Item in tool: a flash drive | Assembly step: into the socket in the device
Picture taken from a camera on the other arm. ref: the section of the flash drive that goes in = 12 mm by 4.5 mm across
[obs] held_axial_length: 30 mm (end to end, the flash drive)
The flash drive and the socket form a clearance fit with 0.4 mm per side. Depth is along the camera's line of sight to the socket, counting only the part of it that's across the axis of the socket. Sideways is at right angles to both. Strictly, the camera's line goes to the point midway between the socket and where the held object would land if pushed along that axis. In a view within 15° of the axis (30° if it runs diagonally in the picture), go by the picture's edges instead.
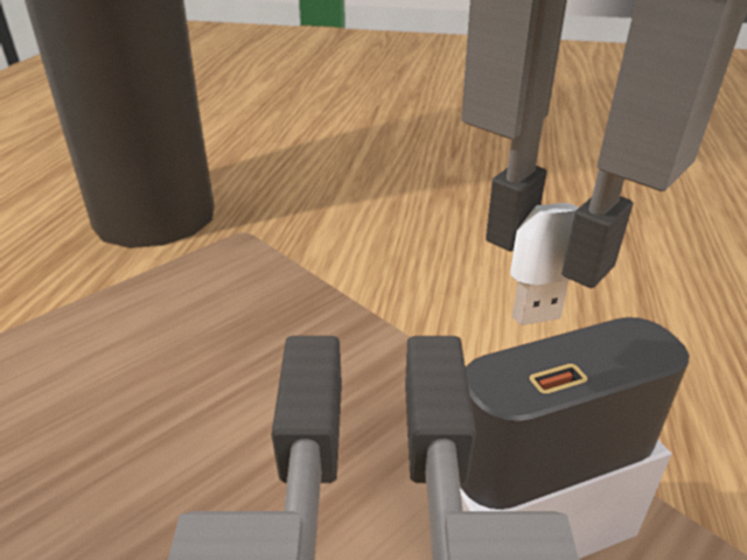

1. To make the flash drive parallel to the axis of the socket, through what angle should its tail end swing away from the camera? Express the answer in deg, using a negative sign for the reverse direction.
-9

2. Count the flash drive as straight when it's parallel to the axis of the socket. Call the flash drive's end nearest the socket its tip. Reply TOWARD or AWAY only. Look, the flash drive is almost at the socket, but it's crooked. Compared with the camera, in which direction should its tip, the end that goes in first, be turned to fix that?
AWAY

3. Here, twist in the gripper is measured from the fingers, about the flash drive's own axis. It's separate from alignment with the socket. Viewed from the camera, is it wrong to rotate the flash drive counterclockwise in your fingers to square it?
No

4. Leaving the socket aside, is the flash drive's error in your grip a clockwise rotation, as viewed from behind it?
Yes

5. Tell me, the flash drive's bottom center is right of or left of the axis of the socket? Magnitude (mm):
Left, 8.6 mm

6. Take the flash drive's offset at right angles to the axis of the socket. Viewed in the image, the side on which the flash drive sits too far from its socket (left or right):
Left
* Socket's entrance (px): (558, 378)
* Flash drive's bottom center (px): (536, 318)
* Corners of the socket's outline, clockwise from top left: (532, 377), (572, 366), (584, 378), (543, 391)
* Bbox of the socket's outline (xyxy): [532, 366, 584, 391]
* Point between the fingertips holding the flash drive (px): (548, 252)
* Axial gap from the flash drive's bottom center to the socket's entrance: 20.0 mm
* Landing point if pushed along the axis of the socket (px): (525, 375)
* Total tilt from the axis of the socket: 9°
